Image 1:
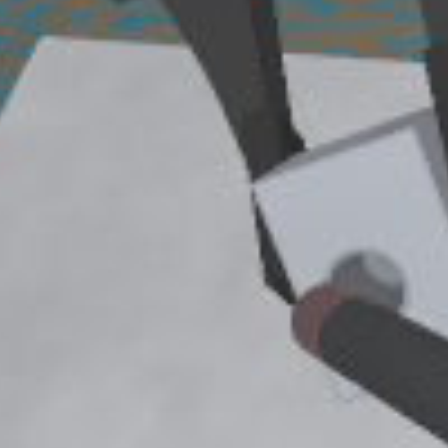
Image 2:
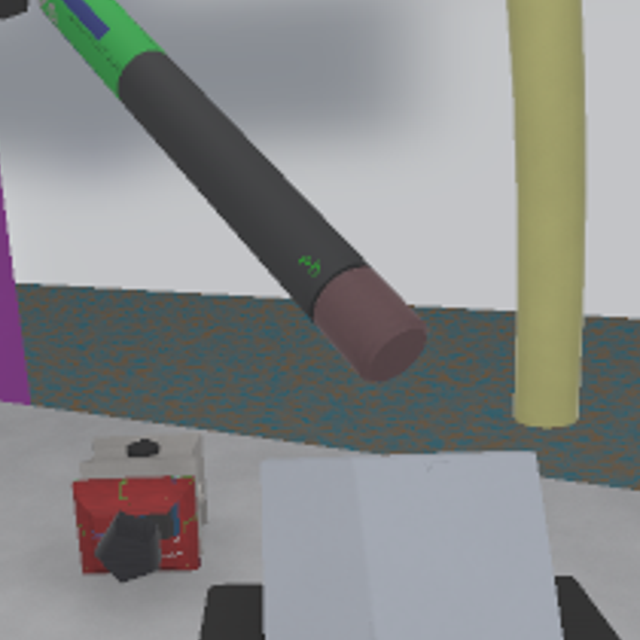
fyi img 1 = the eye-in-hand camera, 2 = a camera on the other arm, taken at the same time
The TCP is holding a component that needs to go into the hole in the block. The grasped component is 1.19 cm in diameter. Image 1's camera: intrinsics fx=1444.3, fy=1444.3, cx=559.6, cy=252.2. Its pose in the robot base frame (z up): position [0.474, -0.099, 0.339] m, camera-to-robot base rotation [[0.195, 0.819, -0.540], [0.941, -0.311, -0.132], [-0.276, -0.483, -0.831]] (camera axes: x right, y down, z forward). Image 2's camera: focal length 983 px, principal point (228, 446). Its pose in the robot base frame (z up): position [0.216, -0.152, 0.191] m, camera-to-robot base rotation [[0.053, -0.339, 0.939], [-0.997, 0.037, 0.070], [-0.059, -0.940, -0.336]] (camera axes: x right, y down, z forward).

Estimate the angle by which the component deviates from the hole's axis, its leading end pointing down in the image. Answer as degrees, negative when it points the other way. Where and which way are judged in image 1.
3
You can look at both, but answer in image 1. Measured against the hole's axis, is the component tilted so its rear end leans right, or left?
Right
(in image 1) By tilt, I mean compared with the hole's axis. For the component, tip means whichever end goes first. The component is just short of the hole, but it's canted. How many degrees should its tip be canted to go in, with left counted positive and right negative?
-32°
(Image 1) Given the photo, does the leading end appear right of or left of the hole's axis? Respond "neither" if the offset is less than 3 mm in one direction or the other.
neither
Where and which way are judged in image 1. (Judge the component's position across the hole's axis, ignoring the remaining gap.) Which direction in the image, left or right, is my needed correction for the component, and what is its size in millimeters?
Right, 1.5 mm
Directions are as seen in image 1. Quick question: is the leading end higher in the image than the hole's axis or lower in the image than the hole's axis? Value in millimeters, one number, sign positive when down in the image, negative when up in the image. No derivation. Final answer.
-2.1
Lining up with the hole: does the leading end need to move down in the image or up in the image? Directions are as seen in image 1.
Down
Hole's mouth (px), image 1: (364, 292)
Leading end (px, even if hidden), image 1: (324, 318)
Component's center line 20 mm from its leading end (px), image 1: (371, 345)
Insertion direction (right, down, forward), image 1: [0.06, -0.22, 0.97]
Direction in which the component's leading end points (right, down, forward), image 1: [-0.48, -0.15, 0.87]
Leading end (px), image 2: (397, 355)
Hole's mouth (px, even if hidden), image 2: (405, 524)
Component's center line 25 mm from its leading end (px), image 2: (301, 251)
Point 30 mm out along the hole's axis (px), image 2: (388, 332)
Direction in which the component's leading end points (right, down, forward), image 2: [0.51, 0.70, -0.51]
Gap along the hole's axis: 24.6 mm
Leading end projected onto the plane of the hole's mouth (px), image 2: (412, 518)
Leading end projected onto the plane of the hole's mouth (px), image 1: (356, 280)
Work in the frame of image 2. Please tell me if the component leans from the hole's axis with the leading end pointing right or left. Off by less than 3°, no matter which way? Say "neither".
Right
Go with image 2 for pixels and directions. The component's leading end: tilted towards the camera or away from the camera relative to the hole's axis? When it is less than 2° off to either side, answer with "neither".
Towards
